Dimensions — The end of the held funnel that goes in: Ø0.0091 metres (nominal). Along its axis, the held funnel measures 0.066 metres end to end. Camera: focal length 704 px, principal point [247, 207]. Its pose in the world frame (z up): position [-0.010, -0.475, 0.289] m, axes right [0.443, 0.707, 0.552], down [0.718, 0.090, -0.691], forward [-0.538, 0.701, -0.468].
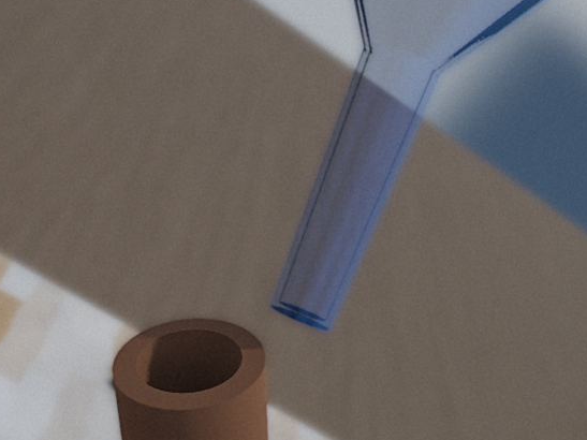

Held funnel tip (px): [299, 317]
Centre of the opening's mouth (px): [189, 359]
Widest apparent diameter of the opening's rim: 107 px
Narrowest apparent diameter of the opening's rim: 62 px
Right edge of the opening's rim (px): [242, 356]
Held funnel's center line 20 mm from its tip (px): [365, 151]
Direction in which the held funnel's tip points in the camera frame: [-0.37, 0.93, 0.01]
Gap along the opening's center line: 2.1 mm
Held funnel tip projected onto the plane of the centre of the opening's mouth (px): [299, 333]

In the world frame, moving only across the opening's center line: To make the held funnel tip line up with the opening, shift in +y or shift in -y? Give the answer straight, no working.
-y

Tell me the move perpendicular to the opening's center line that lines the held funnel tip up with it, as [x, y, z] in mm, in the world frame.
[-1.9, -11.0, -6.4]

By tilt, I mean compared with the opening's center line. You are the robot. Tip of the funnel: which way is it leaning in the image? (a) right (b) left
b

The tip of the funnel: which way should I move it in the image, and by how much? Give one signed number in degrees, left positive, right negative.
-24°

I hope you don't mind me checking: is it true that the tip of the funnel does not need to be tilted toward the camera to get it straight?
Yes

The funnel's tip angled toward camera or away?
toward

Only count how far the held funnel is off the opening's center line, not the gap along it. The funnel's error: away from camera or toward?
Away from the camera.

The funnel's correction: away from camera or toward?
Toward the camera.

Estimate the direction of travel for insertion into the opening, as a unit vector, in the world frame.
[0.46, 0.39, -0.80]

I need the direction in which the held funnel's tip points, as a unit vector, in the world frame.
[0.50, -0.17, -0.85]
